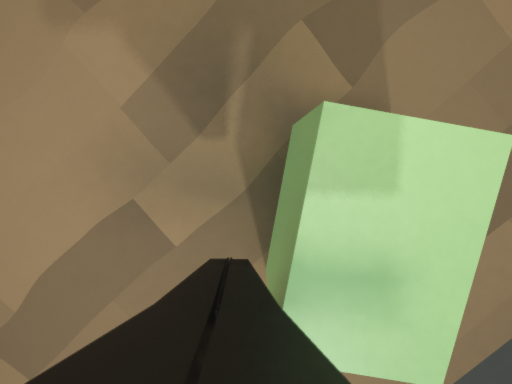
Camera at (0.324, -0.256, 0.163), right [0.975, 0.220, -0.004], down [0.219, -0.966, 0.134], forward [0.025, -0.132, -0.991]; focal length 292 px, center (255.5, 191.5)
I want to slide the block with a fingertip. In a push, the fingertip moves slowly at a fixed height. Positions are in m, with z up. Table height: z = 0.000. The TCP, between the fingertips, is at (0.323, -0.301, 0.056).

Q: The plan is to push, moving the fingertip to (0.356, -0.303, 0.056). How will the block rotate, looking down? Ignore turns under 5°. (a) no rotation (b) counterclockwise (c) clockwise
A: b
